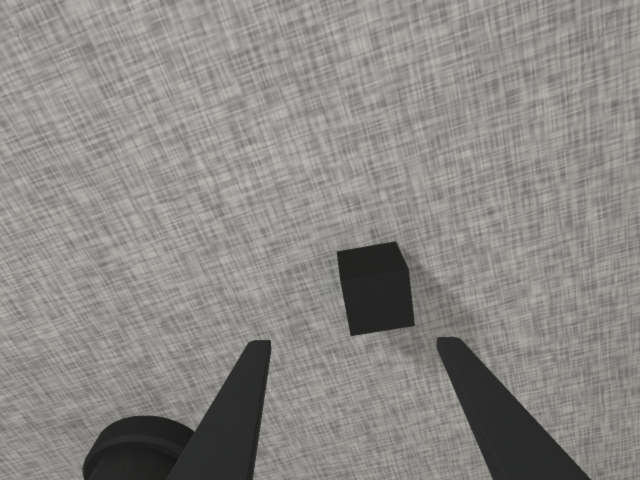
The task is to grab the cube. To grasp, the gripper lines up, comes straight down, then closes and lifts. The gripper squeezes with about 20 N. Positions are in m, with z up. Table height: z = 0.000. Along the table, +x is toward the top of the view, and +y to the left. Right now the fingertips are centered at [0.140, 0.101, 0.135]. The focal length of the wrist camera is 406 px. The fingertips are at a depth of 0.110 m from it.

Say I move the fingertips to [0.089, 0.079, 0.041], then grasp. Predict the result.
The fingers miss it, and close on air.
